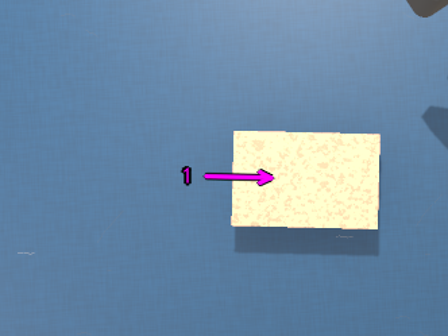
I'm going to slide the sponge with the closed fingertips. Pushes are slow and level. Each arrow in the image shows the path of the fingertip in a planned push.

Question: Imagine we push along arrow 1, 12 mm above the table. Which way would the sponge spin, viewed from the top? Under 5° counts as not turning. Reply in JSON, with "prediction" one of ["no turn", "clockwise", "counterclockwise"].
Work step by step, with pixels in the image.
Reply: The push goes from (206, 176) to (270, 177).
In the image, it goes mostly right.
The center of mass is at (306, 178).
The push's line passes through the center of mass.
Pushing right, through the center of mass, slides it with almost no turn.
Answer: {"prediction": "no turn"}
